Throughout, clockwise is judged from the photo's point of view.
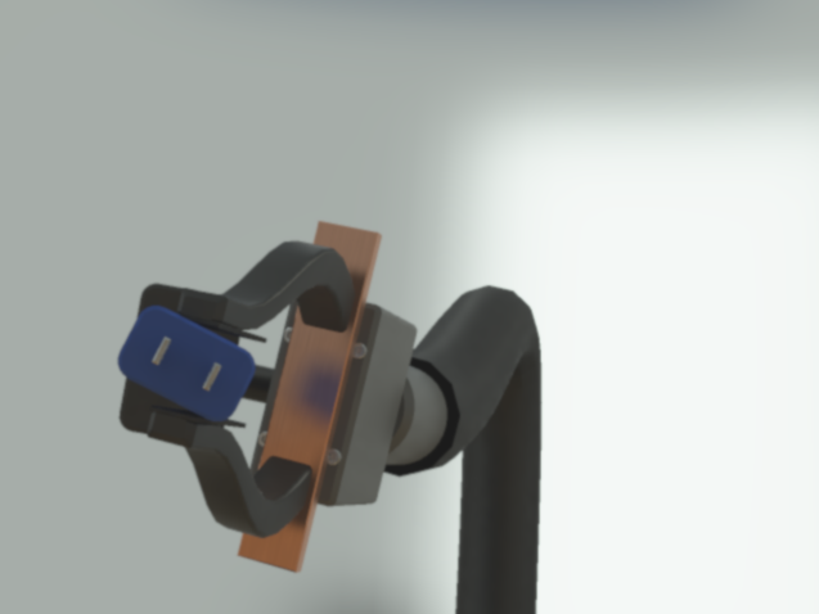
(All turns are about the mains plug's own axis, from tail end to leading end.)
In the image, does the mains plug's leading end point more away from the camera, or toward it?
toward
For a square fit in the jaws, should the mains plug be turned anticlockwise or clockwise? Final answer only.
anticlockwise
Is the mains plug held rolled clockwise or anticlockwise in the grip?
clockwise
